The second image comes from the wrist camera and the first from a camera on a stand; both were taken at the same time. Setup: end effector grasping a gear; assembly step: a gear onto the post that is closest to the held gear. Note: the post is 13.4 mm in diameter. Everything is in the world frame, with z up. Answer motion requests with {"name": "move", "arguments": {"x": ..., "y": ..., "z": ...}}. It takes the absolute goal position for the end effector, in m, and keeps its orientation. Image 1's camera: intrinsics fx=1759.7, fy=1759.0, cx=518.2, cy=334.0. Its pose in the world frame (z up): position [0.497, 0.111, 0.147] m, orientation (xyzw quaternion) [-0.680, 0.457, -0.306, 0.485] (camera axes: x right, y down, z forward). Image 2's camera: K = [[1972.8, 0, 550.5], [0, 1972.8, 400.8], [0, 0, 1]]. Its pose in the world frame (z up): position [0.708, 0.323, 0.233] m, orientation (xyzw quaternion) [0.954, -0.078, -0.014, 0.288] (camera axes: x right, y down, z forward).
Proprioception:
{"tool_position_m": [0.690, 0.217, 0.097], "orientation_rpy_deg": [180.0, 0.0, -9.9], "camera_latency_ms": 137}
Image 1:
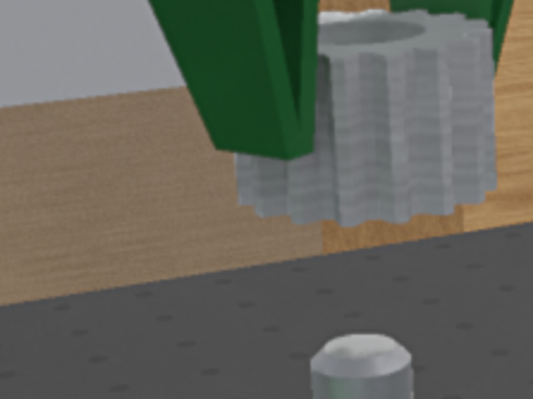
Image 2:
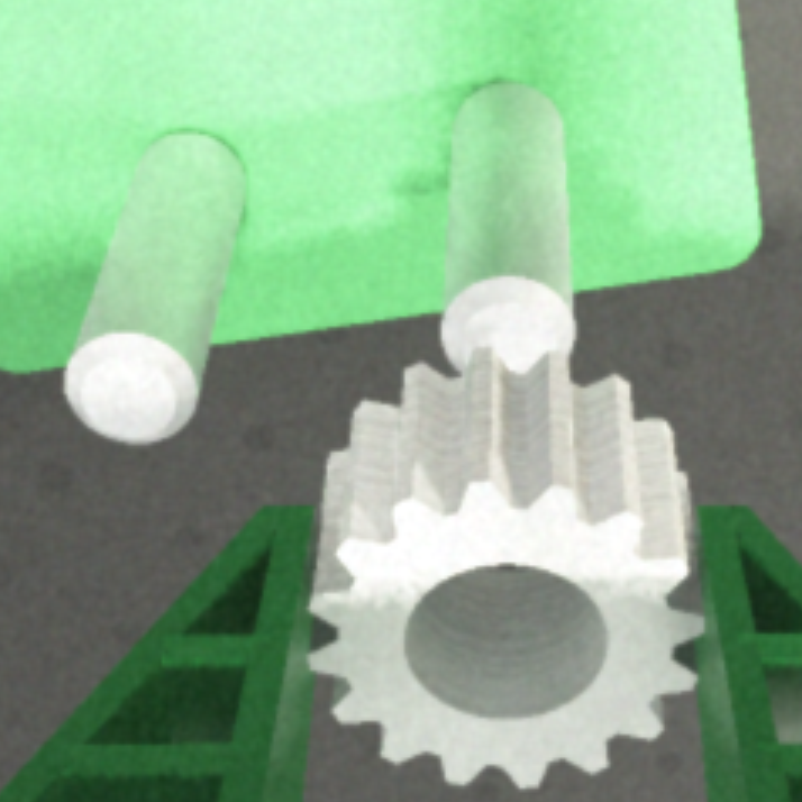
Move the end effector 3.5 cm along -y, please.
{"name": "move", "arguments": {"x": 0.690, "y": 0.182, "z": 0.097}}
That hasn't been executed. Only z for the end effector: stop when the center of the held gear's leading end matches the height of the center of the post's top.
{"name": "move", "arguments": {"x": 0.690, "y": 0.217, "z": 0.075}}
